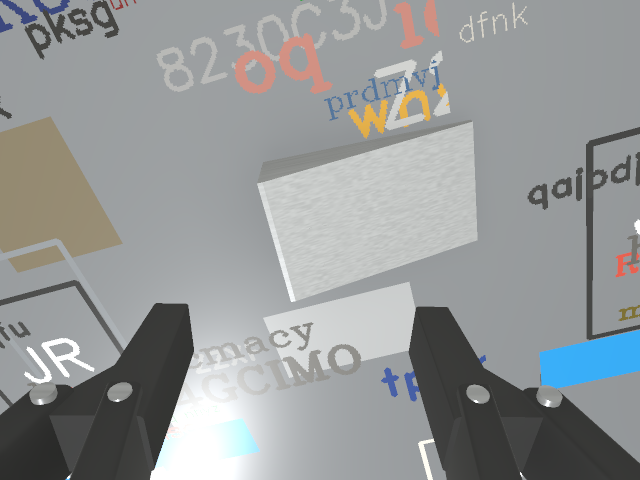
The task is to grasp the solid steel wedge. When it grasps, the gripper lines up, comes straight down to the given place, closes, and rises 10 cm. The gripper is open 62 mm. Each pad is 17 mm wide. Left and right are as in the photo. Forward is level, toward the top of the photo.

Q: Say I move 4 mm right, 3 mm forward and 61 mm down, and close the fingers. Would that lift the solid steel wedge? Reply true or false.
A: false

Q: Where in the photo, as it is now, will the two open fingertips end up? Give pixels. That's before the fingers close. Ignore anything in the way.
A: (236, 222) and (391, 225)

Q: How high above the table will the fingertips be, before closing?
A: 14 mm

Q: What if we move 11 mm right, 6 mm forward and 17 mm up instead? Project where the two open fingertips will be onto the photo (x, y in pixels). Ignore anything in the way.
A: (216, 353) and (471, 355)
